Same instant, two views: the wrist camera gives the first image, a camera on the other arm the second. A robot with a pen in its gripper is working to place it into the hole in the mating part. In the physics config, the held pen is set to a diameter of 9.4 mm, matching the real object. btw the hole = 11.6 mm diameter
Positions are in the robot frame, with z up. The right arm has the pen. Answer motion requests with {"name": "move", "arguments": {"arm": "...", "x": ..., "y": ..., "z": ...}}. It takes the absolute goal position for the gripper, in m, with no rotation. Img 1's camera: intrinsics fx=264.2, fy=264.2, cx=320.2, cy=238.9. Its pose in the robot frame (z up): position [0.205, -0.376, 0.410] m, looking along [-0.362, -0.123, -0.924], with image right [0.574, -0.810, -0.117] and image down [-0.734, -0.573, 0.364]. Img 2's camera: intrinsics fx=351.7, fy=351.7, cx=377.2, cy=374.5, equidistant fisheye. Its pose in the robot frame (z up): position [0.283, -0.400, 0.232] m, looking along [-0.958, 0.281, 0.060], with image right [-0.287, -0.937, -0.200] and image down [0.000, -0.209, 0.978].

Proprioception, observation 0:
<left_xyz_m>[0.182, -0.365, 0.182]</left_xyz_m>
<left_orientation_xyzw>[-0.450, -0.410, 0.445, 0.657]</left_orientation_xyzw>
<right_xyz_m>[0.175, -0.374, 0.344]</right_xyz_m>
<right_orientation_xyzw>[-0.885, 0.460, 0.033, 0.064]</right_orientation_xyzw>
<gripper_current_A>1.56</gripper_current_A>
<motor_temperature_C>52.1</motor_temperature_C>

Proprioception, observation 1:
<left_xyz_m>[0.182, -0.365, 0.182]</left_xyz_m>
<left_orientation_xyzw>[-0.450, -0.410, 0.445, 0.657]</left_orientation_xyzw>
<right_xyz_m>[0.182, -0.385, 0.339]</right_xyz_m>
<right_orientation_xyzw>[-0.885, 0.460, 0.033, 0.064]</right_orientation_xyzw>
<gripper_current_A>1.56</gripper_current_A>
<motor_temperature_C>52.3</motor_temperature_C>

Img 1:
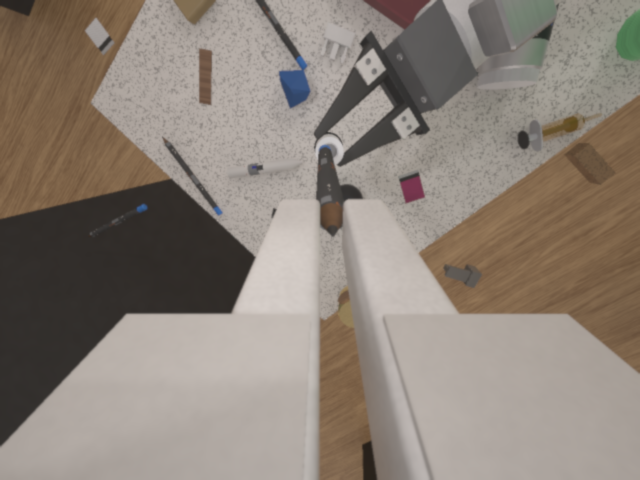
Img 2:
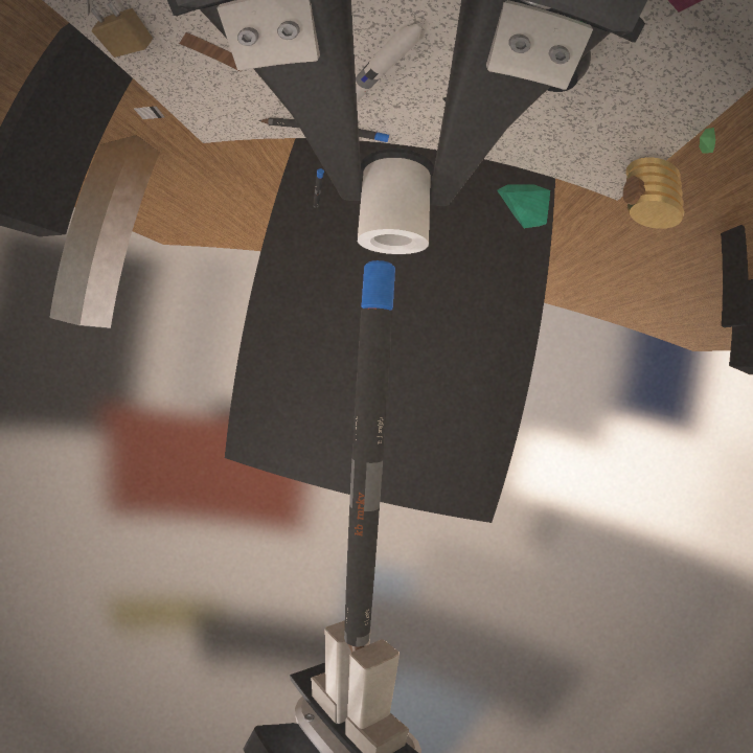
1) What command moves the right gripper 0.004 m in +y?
{"name": "move", "arguments": {"arm": "right", "x": 0.182, "y": -0.381, "z": 0.339}}
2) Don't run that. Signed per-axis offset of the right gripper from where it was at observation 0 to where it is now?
[0.007, -0.011, -0.005]
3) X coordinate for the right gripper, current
0.182
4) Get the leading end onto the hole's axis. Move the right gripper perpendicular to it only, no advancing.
{"name": "move", "arguments": {"arm": "right", "x": 0.183, "y": -0.389, "z": 0.338}}
